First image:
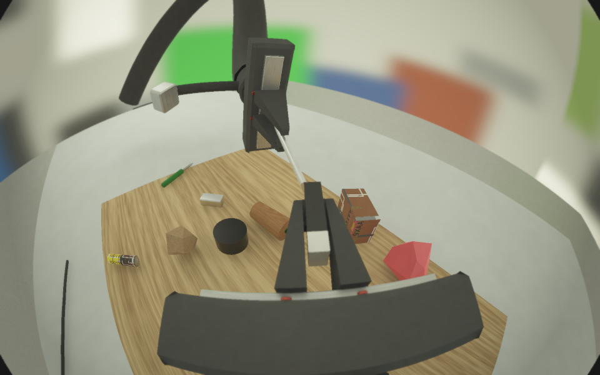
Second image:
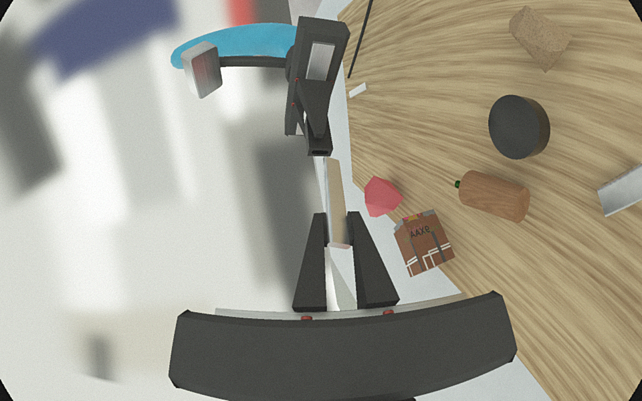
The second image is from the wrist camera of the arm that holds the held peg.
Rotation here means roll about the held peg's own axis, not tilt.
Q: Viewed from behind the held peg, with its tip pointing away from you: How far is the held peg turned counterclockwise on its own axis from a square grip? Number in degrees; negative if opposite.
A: -22

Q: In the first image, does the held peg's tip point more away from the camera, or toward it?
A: Toward
